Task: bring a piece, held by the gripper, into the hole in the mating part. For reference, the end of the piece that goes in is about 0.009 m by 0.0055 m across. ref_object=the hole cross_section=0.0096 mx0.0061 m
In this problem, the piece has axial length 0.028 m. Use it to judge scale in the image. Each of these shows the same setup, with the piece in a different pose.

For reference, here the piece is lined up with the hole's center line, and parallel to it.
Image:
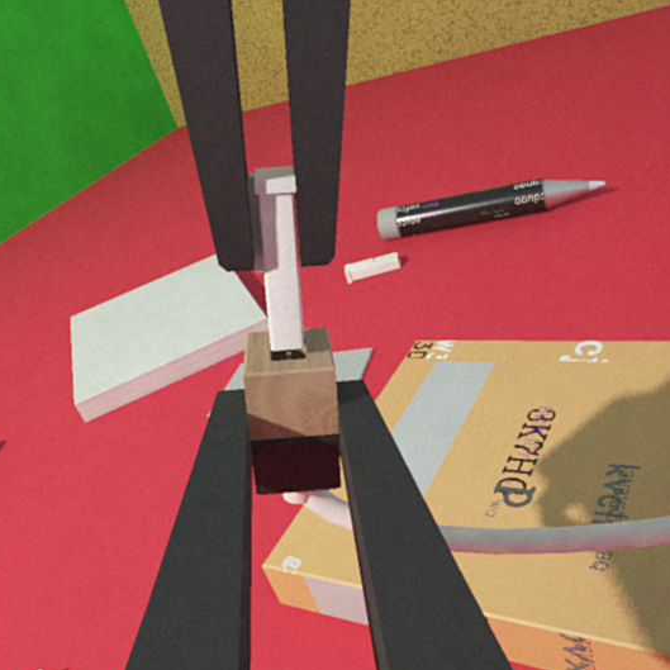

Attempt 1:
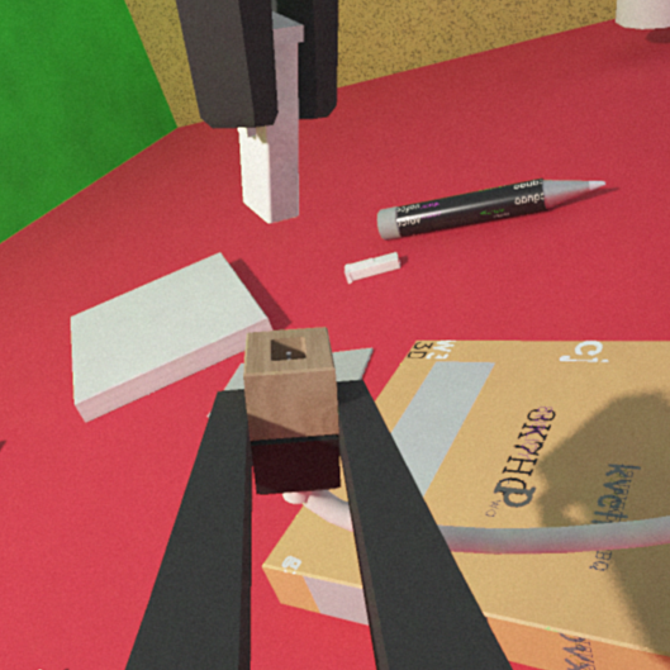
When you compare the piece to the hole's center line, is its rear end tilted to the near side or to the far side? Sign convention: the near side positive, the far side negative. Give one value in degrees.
14
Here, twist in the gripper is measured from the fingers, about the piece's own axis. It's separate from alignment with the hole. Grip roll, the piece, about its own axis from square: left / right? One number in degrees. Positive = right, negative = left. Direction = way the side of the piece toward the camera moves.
-25
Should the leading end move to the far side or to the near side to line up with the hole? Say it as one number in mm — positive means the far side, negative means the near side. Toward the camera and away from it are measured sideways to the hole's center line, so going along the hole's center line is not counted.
-1
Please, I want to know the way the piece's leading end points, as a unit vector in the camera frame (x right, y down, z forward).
[-0.02, 0.78, 0.63]
